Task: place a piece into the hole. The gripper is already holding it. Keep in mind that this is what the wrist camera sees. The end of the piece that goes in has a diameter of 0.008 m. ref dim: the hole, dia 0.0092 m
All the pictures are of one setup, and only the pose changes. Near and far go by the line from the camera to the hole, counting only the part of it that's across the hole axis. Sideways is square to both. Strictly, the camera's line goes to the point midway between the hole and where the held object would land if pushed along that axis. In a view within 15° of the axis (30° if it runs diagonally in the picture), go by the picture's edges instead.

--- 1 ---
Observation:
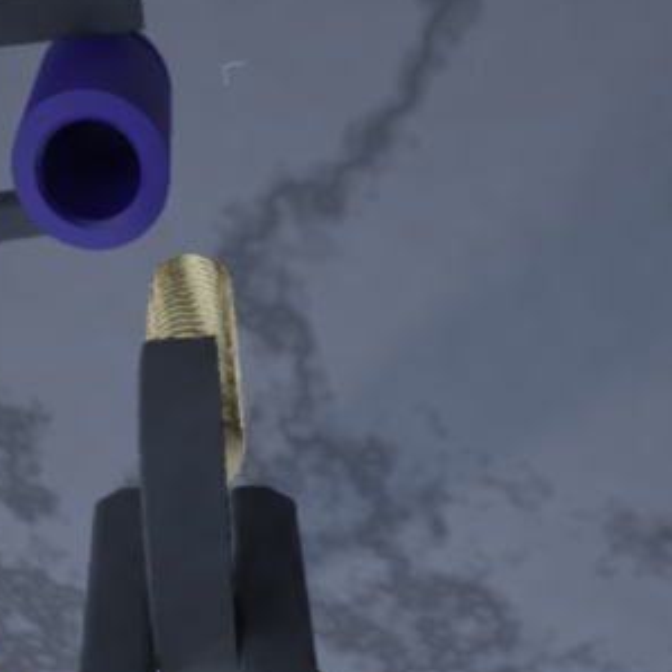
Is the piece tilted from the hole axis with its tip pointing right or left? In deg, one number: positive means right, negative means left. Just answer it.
0
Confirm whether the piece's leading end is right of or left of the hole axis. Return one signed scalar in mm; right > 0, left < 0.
9.9
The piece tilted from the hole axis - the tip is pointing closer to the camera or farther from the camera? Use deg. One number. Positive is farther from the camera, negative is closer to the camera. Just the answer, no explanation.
0
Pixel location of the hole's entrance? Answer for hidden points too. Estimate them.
(91, 174)

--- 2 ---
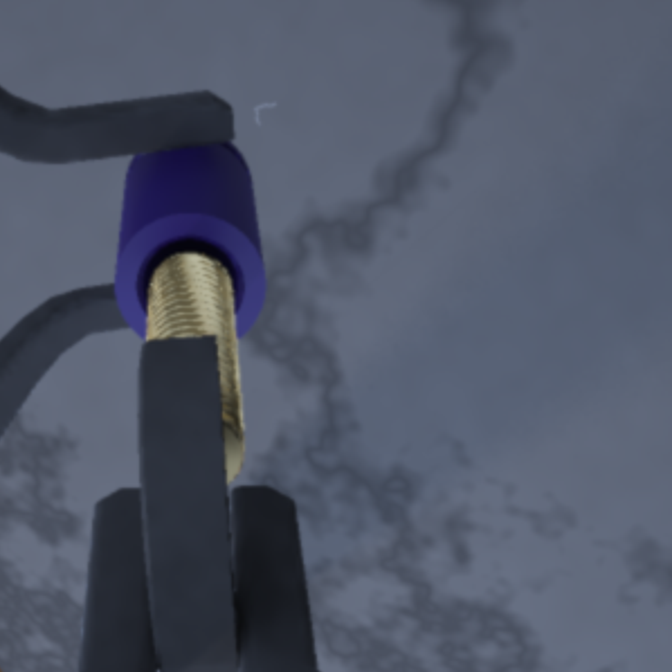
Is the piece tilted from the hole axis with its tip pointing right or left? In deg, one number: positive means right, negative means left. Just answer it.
0
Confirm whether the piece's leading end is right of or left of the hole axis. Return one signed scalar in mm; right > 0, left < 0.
0.0
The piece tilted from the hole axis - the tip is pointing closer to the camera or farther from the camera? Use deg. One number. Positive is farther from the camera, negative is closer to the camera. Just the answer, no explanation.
0
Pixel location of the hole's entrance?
(190, 287)

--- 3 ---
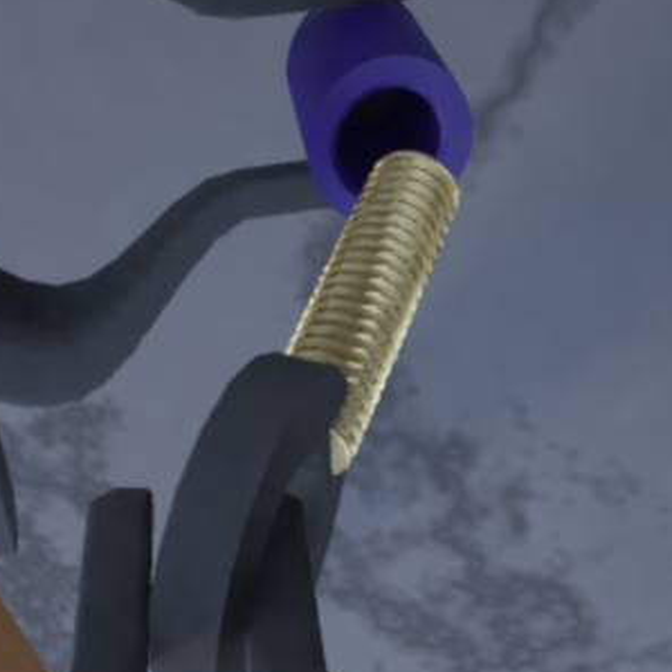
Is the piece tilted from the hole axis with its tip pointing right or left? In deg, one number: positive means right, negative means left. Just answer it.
33
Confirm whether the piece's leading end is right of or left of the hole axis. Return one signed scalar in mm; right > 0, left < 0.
0.5
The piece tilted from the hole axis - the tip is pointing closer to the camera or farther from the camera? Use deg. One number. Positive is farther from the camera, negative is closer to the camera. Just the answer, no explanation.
-8
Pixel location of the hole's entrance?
(389, 145)

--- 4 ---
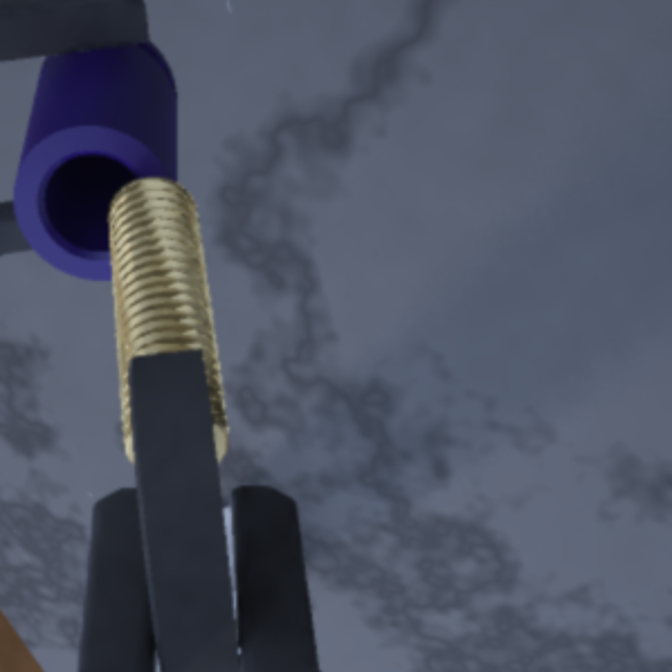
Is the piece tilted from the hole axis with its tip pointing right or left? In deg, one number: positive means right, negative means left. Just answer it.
-5
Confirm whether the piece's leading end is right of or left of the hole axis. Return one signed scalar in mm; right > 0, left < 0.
5.0
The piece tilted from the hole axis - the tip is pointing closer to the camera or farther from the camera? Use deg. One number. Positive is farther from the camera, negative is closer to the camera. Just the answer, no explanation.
-9
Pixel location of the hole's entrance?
(96, 208)

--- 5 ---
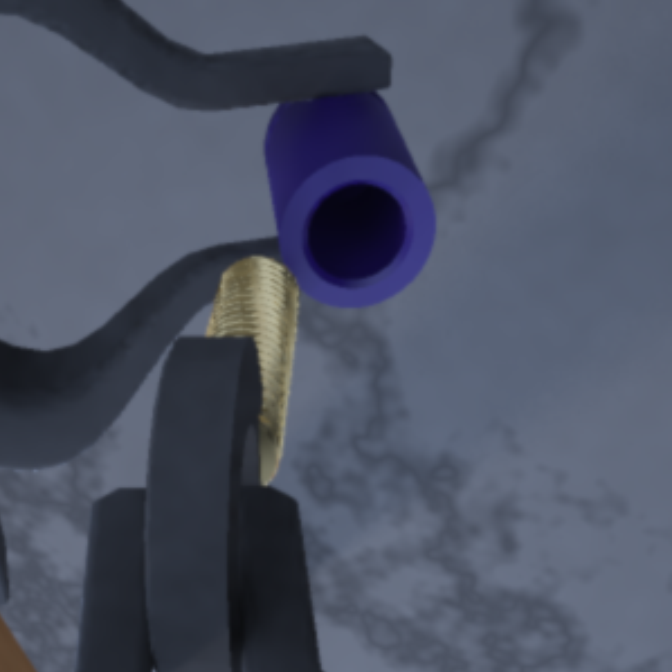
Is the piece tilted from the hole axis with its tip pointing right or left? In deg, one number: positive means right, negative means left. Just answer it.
8
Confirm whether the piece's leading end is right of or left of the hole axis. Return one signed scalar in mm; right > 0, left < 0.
-10.1
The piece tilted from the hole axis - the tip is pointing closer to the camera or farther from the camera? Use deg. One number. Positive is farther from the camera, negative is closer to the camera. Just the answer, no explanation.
3
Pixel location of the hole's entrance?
(357, 236)

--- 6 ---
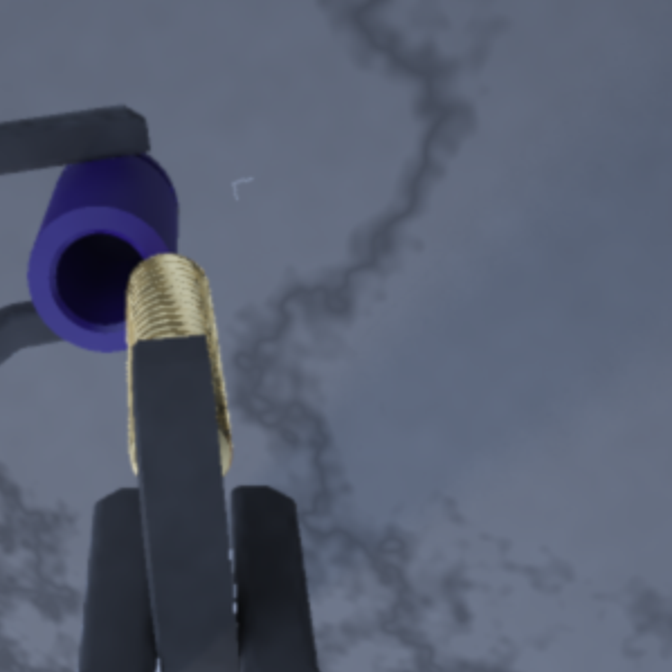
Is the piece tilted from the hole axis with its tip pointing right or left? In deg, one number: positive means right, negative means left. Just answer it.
-4
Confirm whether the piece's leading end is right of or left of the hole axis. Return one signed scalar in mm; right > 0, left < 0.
6.3
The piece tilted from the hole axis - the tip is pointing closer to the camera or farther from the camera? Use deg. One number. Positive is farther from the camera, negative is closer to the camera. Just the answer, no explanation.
-5
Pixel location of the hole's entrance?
(102, 282)
